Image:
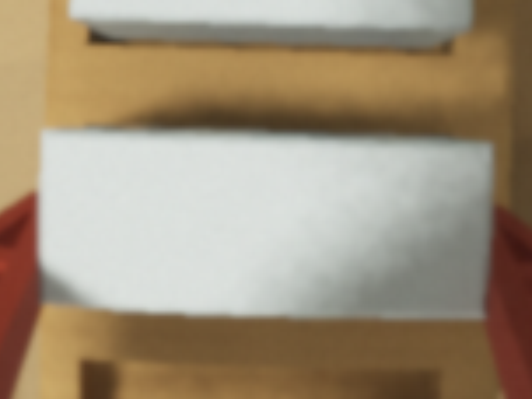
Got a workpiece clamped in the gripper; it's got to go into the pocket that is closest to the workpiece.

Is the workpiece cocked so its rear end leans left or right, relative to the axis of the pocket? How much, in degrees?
0°
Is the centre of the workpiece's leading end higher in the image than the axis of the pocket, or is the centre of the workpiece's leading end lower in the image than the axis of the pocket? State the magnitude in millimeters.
2 mm higher
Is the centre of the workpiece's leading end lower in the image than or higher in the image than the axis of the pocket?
higher
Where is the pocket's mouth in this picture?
(265, 211)
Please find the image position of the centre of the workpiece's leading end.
(266, 200)
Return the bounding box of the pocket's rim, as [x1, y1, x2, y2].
[79, 123, 451, 294]
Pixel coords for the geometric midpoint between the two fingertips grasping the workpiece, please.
(265, 215)
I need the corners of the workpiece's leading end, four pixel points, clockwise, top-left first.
(99, 130), (437, 141), (432, 266), (96, 256)
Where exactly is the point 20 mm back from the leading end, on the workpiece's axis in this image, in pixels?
(265, 214)
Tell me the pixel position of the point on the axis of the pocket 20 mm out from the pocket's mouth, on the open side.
(264, 227)
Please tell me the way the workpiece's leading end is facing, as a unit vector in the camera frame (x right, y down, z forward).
[-0.01, 0.06, 1.00]
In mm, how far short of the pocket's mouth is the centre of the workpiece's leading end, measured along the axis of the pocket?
Unclear when looking along the axis: about 0 to 15 mm. A look from the side would help.
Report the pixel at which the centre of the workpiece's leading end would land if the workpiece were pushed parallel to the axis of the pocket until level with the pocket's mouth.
(266, 199)
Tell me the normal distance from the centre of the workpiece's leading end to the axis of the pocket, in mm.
2
